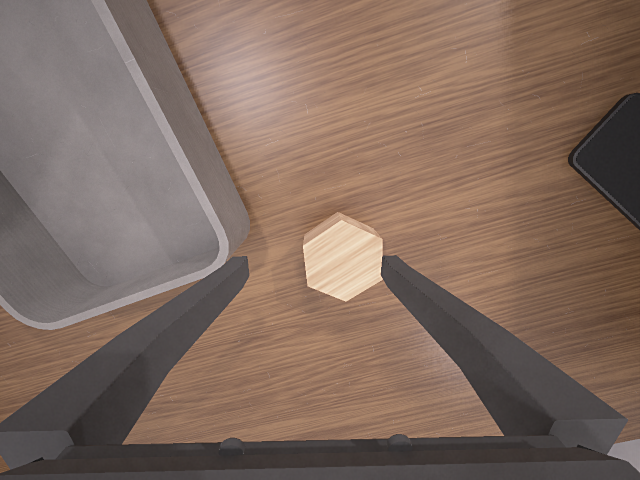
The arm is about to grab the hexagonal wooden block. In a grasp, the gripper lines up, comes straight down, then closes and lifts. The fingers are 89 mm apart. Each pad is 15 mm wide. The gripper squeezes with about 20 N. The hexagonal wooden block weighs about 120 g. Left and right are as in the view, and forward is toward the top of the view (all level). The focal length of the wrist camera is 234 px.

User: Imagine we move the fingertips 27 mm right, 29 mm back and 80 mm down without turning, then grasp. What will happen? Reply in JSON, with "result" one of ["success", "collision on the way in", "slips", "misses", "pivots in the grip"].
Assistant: {"result": "success"}

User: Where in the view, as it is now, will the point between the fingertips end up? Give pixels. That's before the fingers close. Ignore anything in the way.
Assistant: [341, 257]

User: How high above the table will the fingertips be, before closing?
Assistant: 28 mm
